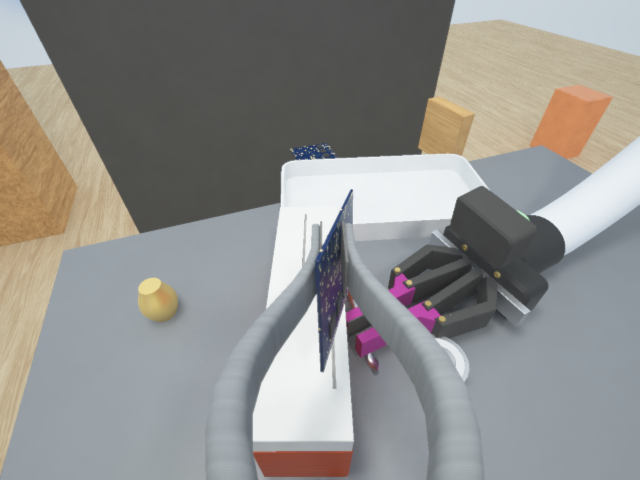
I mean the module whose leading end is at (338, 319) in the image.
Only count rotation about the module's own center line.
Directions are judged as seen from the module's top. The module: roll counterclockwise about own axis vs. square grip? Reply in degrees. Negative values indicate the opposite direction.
-15
